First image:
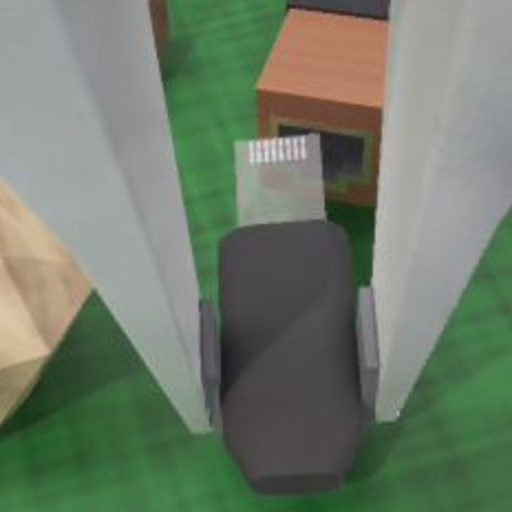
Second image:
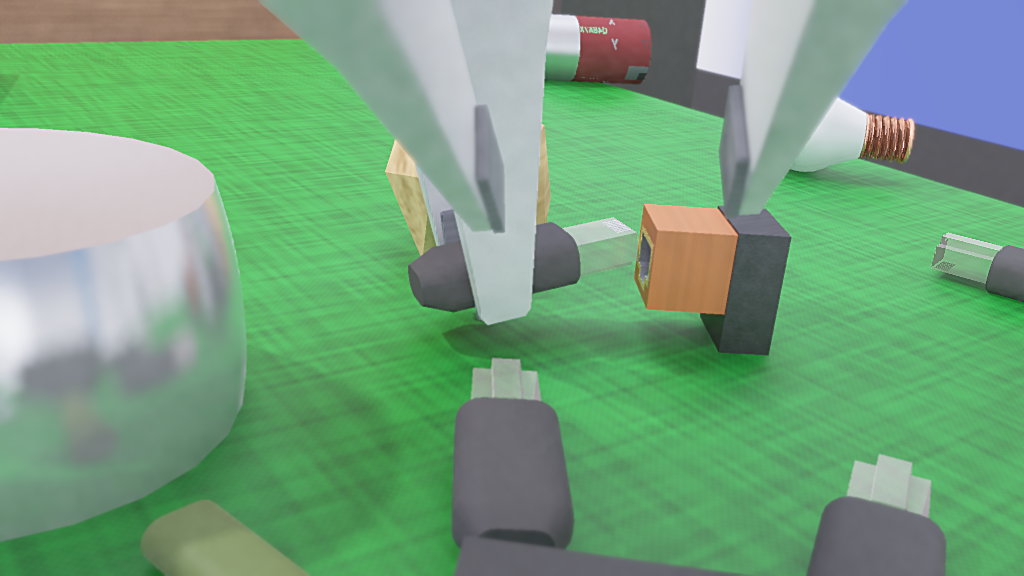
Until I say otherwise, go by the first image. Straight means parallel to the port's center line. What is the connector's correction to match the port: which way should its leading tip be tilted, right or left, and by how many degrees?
Right, 20.7 degrees
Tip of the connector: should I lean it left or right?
Right.
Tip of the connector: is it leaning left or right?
Left.
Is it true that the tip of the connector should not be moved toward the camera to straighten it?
Yes
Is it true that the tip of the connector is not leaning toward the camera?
No
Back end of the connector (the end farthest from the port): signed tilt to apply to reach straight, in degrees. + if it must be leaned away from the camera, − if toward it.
-4.4°
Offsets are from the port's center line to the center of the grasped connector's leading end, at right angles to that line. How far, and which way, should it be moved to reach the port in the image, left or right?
5.6 mm right
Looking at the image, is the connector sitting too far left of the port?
Yes
